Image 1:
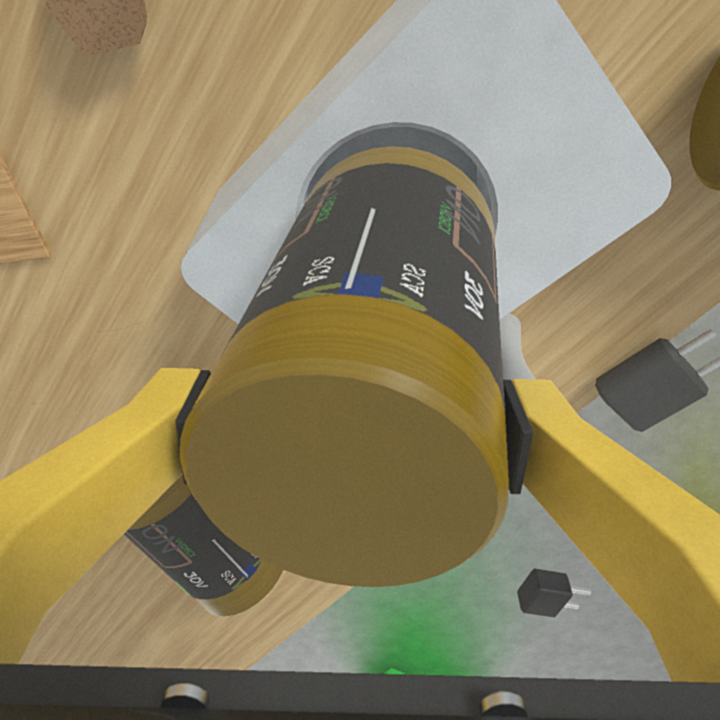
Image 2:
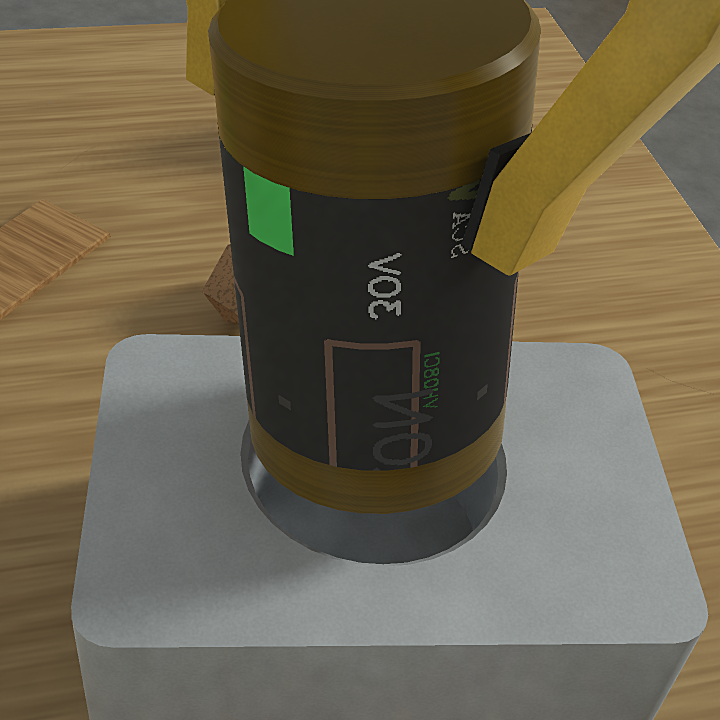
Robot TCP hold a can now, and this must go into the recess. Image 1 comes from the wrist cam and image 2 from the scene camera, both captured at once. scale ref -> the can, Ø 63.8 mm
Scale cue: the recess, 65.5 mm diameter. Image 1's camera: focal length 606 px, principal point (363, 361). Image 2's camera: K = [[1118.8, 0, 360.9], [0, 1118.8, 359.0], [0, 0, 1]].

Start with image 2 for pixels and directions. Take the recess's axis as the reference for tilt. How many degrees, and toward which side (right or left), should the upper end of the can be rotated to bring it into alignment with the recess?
6.3° to the right
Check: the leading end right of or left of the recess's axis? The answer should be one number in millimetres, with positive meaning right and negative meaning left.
-0.6
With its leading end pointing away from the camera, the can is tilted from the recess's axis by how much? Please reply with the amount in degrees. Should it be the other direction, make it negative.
-4.4
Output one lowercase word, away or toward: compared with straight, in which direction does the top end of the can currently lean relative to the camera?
away
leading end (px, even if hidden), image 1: (396, 241)
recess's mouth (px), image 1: (396, 225)
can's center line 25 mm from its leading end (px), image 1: (387, 279)
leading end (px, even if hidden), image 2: (376, 425)
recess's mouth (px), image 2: (374, 454)
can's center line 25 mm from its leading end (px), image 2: (376, 349)
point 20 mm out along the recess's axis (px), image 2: (382, 402)
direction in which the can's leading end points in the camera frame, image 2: [0.01, 0.77, 0.64]
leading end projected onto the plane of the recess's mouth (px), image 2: (372, 454)
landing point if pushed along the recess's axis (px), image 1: (395, 226)
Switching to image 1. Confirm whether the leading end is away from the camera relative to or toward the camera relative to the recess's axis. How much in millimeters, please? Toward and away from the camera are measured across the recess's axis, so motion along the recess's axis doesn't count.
0.3 mm away
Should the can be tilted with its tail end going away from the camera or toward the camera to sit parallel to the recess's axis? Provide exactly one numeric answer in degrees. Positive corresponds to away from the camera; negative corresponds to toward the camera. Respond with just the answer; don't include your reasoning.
0.9
